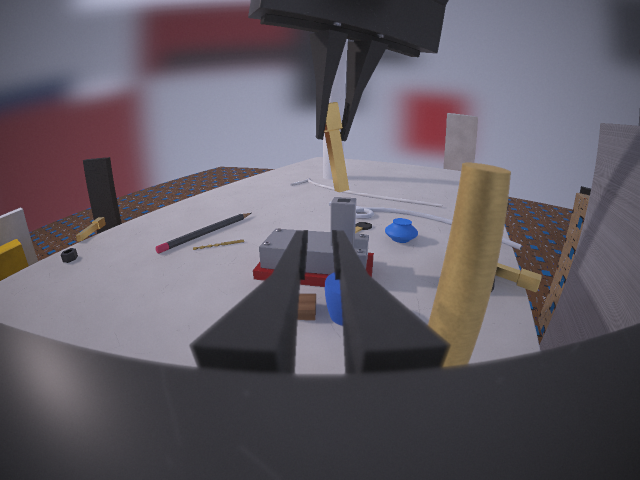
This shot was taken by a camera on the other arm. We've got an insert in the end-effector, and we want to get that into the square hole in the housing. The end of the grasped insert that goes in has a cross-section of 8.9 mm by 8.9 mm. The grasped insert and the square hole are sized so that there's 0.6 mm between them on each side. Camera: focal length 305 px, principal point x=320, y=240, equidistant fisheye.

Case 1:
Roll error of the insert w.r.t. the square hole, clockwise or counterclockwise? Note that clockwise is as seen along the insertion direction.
counterclockwise
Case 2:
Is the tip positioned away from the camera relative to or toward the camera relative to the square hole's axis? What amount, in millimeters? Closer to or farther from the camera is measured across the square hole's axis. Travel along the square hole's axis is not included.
Can't tell exactly from this view: probably between 3.0 mm toward and 10.0 mm away. A closer look or another angle would help.
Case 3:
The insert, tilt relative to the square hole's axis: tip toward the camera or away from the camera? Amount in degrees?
1 degree toward
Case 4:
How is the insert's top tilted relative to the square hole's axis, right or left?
left
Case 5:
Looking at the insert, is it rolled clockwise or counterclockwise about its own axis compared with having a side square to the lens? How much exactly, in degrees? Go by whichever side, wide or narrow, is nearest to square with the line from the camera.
Hard to tell from this view: somewhere between 8 degrees counterclockwise and 50 degrees counterclockwise. I'd look again from closer, or from another side.
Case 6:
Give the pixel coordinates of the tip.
x=342, y=190
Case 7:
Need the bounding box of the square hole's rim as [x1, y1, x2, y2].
[336, 198, 350, 202]
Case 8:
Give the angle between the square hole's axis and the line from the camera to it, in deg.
74
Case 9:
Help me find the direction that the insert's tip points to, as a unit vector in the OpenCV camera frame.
[0.18, 0.91, 0.36]
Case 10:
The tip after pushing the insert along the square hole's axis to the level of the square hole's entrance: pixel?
x=341, y=199
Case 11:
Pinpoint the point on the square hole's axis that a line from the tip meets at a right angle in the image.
x=344, y=191
